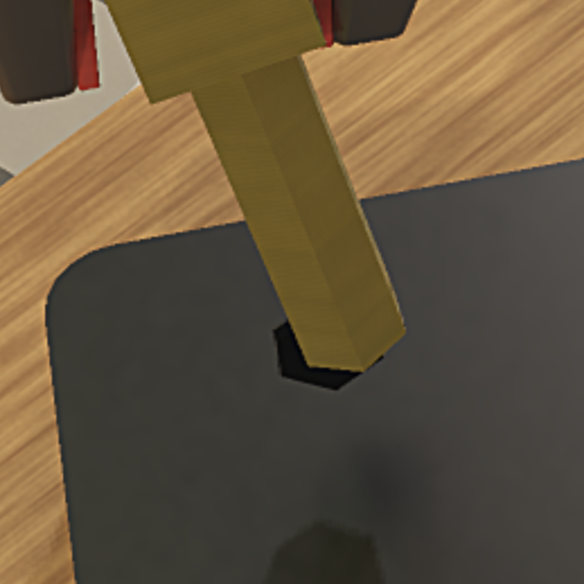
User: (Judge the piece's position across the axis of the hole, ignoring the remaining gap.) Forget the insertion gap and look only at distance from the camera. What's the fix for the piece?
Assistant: Move it away from the camera.
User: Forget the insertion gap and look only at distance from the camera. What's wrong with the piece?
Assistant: Too close to the camera.
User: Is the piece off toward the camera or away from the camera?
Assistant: toward the camera
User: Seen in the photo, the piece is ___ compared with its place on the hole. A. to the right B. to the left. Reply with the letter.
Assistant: A
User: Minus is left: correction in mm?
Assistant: -2.5 mm
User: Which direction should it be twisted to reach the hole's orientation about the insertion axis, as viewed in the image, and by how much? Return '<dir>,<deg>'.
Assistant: clockwise,5
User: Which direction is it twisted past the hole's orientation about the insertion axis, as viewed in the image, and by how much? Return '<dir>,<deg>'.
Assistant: counterclockwise,5
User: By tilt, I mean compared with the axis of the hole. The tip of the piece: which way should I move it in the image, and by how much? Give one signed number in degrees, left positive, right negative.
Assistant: 7°
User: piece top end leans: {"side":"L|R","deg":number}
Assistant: {"side":"L","deg":7}
